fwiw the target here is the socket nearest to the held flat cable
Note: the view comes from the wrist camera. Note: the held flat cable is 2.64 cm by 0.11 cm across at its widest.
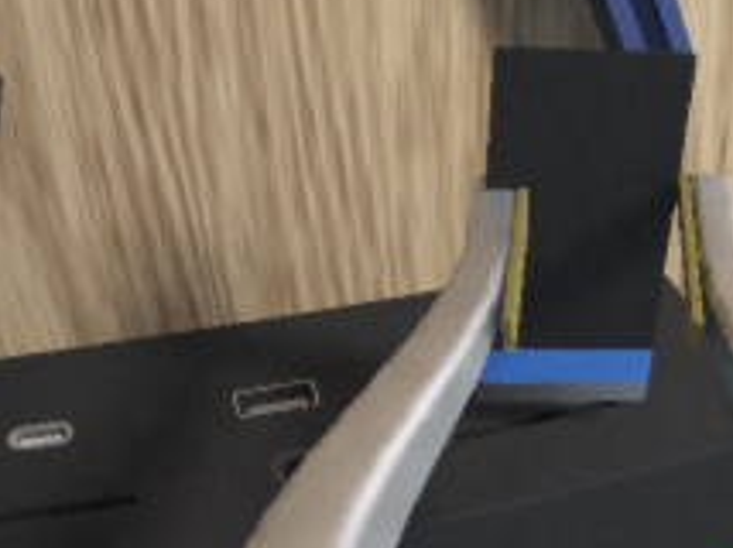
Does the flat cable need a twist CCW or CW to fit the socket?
It needs an 18° twist CCW.

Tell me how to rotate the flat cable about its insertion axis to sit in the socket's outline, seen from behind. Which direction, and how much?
Counterclockwise, 18 degrees

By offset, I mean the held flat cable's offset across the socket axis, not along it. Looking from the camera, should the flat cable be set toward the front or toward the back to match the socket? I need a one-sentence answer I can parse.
It should be set toward the back.

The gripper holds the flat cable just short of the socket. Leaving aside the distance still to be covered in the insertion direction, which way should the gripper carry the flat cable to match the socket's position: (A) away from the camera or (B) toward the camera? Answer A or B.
A

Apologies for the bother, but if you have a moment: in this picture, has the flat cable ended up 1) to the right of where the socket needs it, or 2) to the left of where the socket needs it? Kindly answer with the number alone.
1

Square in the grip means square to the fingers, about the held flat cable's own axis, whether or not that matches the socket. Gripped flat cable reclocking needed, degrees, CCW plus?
-8°

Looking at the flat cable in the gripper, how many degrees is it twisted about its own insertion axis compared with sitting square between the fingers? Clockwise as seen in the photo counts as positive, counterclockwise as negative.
-8°

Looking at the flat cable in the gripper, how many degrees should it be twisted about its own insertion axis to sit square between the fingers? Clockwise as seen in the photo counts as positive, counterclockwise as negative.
8°
